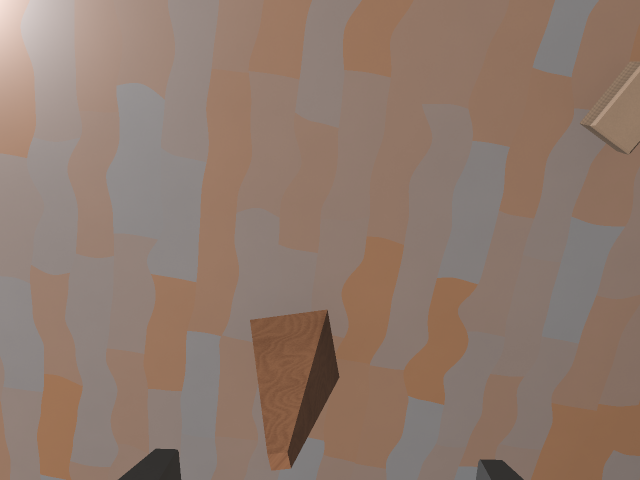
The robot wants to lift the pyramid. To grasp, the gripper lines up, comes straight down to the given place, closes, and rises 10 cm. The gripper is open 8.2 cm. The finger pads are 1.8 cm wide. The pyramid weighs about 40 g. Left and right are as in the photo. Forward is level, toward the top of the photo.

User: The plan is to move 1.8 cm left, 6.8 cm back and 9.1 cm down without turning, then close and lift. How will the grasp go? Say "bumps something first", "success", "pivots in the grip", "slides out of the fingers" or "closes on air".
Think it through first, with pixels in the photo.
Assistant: Open fingertips: (208, 443) and (376, 449)
Their height above the table: 4.9 cm
Way in: clear.
Between the pads: nothing. They close 0.2 cm to the side of it.
Answer: closes on air

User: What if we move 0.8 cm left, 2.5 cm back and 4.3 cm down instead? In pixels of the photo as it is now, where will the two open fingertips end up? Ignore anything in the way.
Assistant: (197, 440) and (418, 447)

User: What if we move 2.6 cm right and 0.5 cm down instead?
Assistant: (274, 461) and (563, 471)

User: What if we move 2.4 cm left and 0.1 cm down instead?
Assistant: (97, 468) and (388, 478)
